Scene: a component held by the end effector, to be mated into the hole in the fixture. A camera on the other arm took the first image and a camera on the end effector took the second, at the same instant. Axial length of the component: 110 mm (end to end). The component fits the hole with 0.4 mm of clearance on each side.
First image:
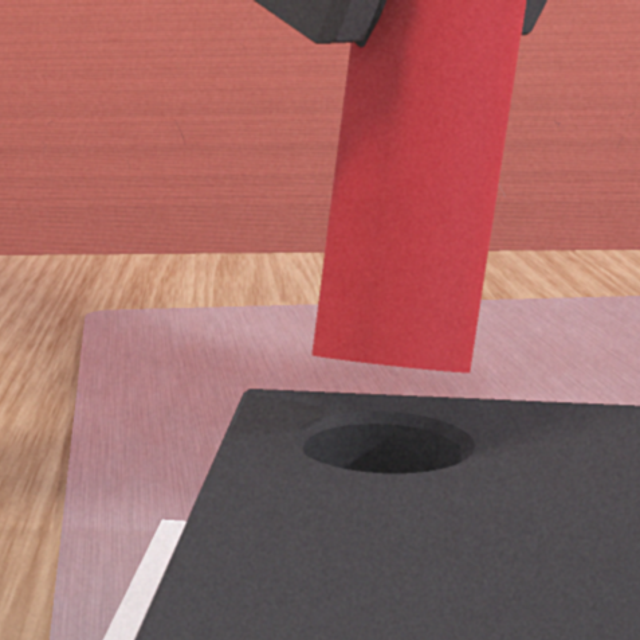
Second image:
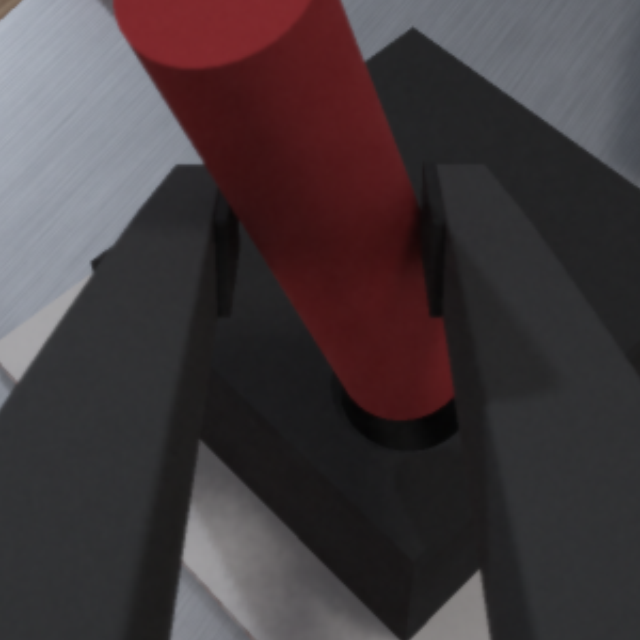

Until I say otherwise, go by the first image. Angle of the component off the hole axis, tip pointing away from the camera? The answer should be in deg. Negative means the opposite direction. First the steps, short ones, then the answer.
If it were straight, the component would be seen about 74° from end-on
It's seen about 89° from end-on
Its back end leans 89 - 74 = 15° farther from the camera, so its tip points closer to the camera
So: -15

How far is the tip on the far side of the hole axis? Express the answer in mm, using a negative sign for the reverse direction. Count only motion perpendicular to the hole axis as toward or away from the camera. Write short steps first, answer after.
The first image: tip at [390, 363], hole at [382, 440]
The second image: tip at [403, 355], hole at [406, 385]
Let g be the gap along the axis, d the offset away from the first image's camera, and s the offset to the right in the first image
s ≈ 0.3 mm
In the first image it looks 11.7 mm out along the axis: 0.94 g + 0.34 d = 11.7
In the second image it looks 5.3 mm out along the axis: 0.48 g - 0.68 d + 0.55 s = 5.3
Solving: g = 12.1 mm, d = 1.0 mm
So: 1.0

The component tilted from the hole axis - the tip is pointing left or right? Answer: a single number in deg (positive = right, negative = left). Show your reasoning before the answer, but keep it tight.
Tip at [390, 363]
50 mm back along its center line: [437, 18]
If it were straight, that would be at [412, 5]
The difference has a component of 26.6 px right
At about 7.29 px/mm, that's 26.6 / 7.29 = 3.6 mm
Its back end leans asin(3.6 / 50) = 4° that way, so its tip points left
So: -4
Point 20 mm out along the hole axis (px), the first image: [390, 314]
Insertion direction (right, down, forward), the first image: [0.02, 0.91, 0.41]
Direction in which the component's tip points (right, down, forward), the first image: [-0.10, 0.98, 0.18]
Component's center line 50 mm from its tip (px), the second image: [340, 227]
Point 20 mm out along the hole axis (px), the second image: [411, 329]
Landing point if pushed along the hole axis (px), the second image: [401, 388]
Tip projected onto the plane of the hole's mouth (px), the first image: [385, 438]

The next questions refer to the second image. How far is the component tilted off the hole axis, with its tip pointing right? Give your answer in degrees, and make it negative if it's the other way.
13
